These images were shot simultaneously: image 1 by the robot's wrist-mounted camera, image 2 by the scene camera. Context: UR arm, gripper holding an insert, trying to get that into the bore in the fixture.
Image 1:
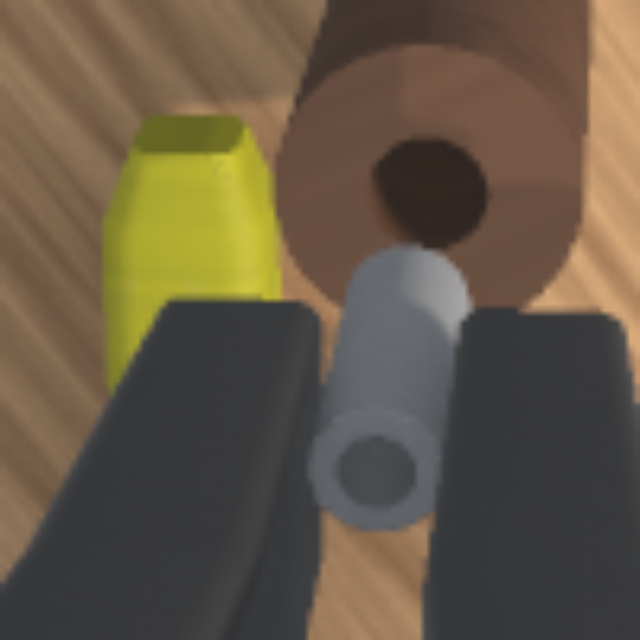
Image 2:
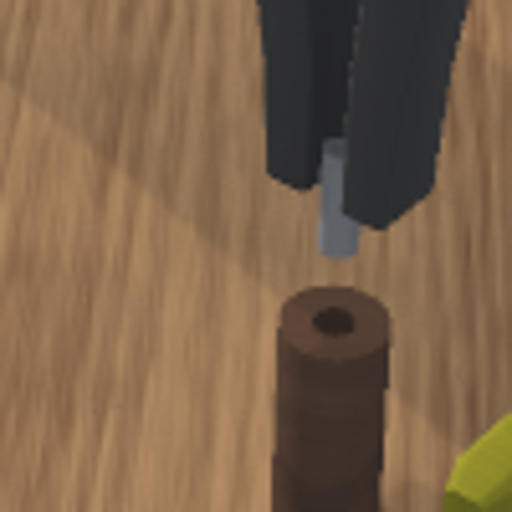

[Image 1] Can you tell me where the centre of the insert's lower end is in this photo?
[407, 303]
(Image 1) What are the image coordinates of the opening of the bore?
[427, 194]
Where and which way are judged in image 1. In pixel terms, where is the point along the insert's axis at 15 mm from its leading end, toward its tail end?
[384, 427]
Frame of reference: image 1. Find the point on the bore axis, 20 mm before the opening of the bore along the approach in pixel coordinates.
[402, 335]
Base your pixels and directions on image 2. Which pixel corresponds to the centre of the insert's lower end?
[338, 245]
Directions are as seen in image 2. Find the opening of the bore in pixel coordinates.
[334, 322]
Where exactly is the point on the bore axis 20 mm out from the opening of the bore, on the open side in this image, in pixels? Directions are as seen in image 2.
[339, 227]
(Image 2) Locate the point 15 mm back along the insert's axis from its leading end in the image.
[342, 173]
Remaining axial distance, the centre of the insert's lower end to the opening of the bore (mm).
16 mm
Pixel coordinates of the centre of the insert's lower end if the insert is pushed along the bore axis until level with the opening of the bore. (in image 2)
[334, 322]
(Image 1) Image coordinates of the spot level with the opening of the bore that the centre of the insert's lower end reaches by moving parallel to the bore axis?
[428, 191]
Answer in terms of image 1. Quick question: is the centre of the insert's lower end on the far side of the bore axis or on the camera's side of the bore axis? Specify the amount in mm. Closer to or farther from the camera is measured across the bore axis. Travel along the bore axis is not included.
0 mm
